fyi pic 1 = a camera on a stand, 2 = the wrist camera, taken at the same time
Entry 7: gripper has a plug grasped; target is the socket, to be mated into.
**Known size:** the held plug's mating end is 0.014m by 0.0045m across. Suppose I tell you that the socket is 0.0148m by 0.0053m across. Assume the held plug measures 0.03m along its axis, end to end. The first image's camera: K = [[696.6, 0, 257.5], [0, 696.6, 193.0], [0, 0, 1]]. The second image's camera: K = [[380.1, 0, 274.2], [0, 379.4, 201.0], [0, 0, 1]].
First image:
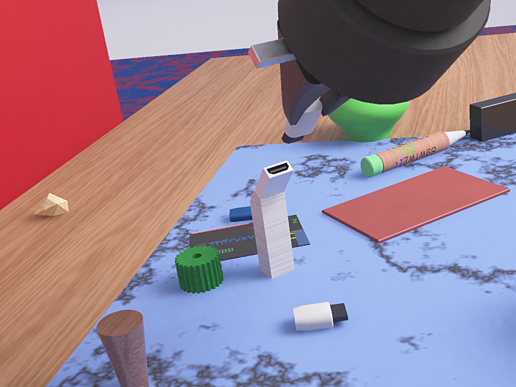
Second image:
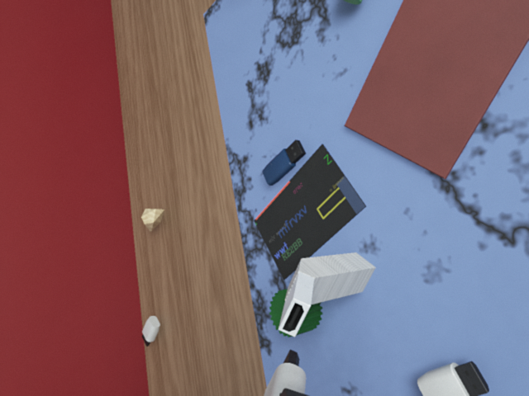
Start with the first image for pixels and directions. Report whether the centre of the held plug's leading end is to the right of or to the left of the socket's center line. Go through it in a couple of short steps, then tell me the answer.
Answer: Tip at (293, 139), socket at (278, 168)
Gap along the axis ≈ 30.8 mm
Pushed straight in, it lands at (280, 169)
Its miss has a component of 2.4 px to the right
Scale that way ≈ 1.63 px/mm
Offset = 2.4 / 1.63 = 1.5 mm
=> right
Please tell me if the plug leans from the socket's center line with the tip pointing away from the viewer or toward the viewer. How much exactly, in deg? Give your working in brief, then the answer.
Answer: Tip at (293, 139)
20 mm back along its center line: (303, 117)
If it were straight, that would be at (302, 117)
The difference has a component of 0.9 px away from the viewer
At about 1.35 px/mm, that's 0.9 / 1.35 = 0.7 mm
Its tail end leans asin(0.7 / 20) = 2° that way, so its tip points toward the viewer
=> toward, 2°
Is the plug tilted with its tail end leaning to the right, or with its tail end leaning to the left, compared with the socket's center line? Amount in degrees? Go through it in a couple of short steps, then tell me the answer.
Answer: Tip at (293, 139)
20 mm back along its center line: (303, 117)
If it were straight, that would be at (302, 117)
The difference has a component of 1.1 px to the right
At about 1.81 px/mm, that's 1.1 / 1.81 = 0.6 mm
Its tail end leans asin(0.6 / 20) = 2° that way, so its tip points to the left
=> right, 2°
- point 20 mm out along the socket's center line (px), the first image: (286, 149)
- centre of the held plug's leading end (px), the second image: (288, 366)
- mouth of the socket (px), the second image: (294, 318)
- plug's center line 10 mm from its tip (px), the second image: (284, 386)
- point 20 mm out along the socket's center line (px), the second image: (288, 348)
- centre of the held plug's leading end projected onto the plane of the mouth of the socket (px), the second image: (297, 317)
